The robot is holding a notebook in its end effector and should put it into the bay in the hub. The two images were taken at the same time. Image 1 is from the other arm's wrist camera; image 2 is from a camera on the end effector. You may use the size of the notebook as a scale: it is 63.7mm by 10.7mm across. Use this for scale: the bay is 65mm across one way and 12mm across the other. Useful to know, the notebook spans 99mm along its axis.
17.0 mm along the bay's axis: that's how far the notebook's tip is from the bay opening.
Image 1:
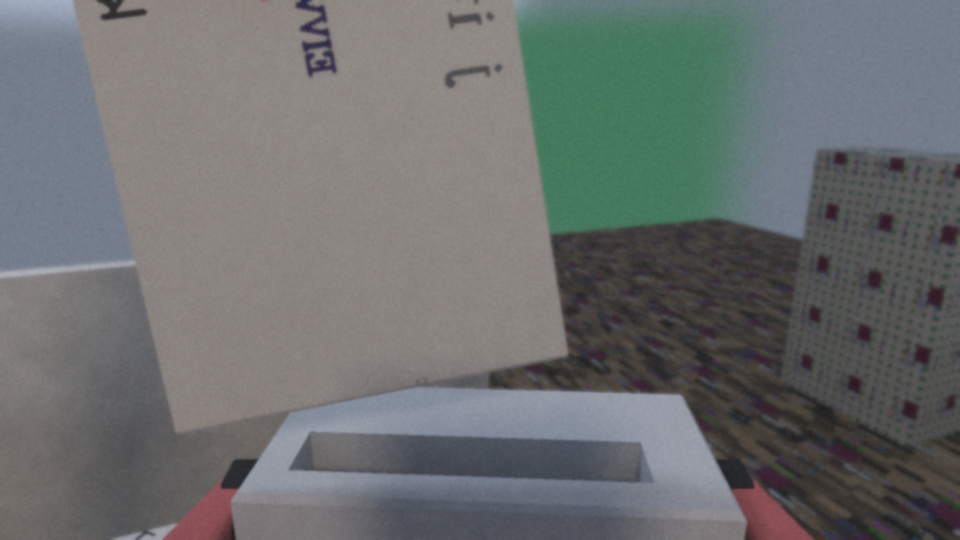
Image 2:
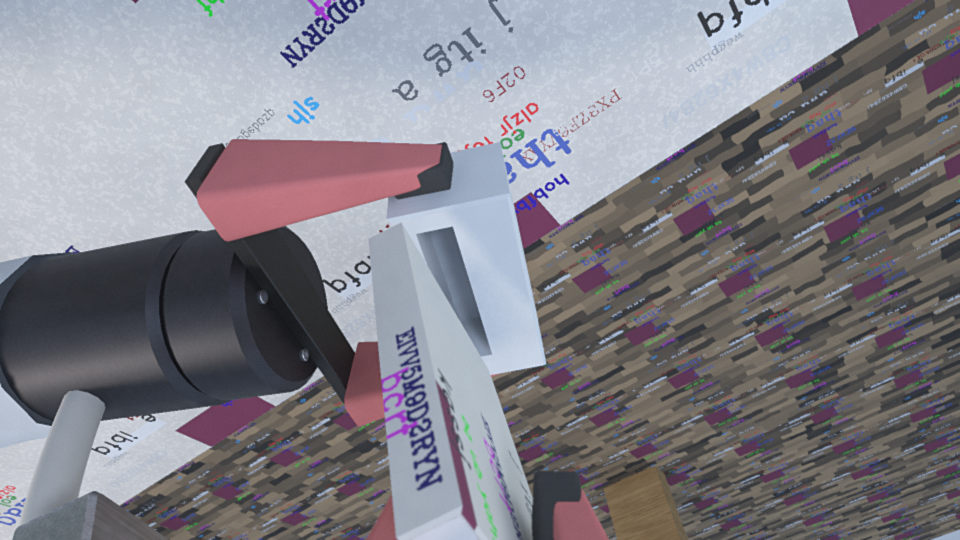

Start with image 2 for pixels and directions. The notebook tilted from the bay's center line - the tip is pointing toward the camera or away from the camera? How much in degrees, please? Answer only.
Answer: Away, 12°

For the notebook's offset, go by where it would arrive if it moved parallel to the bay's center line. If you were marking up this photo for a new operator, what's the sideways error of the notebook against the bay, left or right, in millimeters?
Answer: Left, 8 mm

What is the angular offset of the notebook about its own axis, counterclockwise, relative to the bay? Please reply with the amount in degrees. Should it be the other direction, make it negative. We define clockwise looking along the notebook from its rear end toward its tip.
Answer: 10

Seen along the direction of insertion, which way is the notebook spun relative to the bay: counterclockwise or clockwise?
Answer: It's spun counterclockwise.

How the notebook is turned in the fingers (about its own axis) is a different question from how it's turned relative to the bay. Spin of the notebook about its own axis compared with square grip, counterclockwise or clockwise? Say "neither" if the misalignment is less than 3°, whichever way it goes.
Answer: Counterclockwise

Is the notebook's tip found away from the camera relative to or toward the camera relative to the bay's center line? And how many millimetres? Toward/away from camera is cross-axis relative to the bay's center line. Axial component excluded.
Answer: Toward, 14 mm

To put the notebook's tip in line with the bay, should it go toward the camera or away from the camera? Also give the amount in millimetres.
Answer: Away, 14 mm
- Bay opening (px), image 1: (471, 455)
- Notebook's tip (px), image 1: (381, 386)
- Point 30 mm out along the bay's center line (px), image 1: (470, 306)
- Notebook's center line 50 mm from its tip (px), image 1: (323, 90)
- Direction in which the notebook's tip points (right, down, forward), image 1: [0.17, 0.98, 0.12]
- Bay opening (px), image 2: (457, 300)
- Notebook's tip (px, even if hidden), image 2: (433, 309)
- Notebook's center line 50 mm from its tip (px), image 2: (461, 421)
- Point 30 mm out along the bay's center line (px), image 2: (461, 368)
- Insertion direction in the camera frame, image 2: [-0.08, -0.66, 0.75]
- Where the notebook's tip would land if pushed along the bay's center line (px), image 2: (433, 272)
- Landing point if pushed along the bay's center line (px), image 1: (385, 469)

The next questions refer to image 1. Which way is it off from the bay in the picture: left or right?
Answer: Left

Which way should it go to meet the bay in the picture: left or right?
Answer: Right
